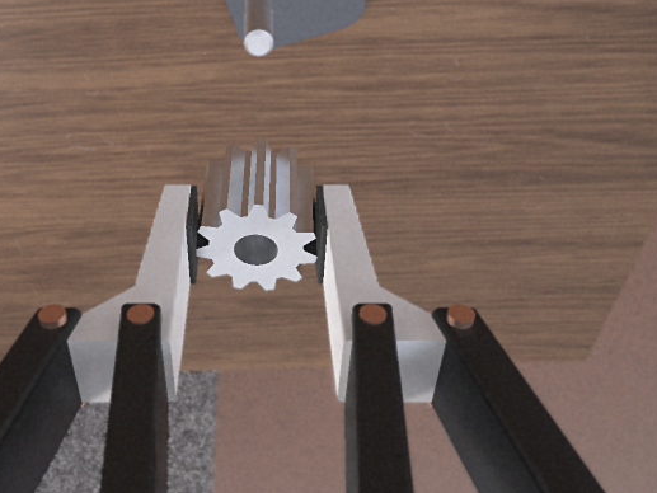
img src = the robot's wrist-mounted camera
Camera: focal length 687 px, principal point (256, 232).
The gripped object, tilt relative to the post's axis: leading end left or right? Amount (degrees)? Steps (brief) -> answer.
Leading end at (259, 184)
20 mm back along its center line: (256, 243)
If it were straight, that would be at (259, 243)
The difference has a component of 3.2 px left
At about 4.51 px/mm, that's 3.2 / 4.51 = 0.7 mm
Its rear end leans asin(0.7 / 20) = 2° that way, so its leading end points right
=> 2 degrees right
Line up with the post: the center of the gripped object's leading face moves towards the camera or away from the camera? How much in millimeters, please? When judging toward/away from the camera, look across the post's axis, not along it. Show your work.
Leading end at (259, 184), post at (258, 45)
Gap along the axis ≈ 68.4 mm
Pushed straight on, it lands at (258, 40)
Its miss has a component of 4.3 px towards the camera
Scale that way ≈ 2.88 px/mm
Offset = 4.3 / 2.88 = 1.5 mm
=> 1.5 mm away
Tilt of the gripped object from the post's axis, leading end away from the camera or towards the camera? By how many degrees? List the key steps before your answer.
Leading end at (259, 184)
20 mm back along its center line: (256, 243)
If it were straight, that would be at (259, 243)
The difference has a component of 0.0 px away from the camera
At about 3.14 px/mm, that's 0.0 / 3.14 = 0.0 mm
Its rear end leans asin(0.0 / 20) = 0° that way
=> 0 degrees
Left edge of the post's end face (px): (247, 45)
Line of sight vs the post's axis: 30 degrees
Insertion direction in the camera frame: [0.00, -0.71, 0.71]
